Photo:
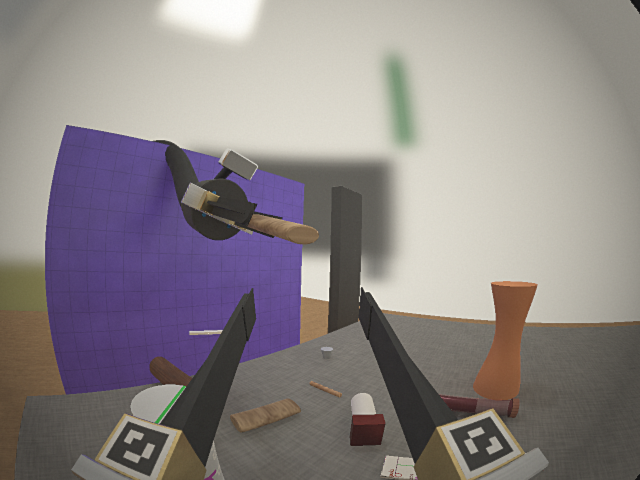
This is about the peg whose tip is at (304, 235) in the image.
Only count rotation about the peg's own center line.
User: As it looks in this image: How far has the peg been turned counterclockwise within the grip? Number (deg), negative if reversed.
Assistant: +17.9
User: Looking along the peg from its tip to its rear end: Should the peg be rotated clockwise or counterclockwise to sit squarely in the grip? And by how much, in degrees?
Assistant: 17.9° clockwise
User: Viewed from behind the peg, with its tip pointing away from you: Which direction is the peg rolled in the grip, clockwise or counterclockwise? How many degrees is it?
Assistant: 17.9° clockwise
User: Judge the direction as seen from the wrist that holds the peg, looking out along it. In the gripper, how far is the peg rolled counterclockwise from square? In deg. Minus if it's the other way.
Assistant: -17.9
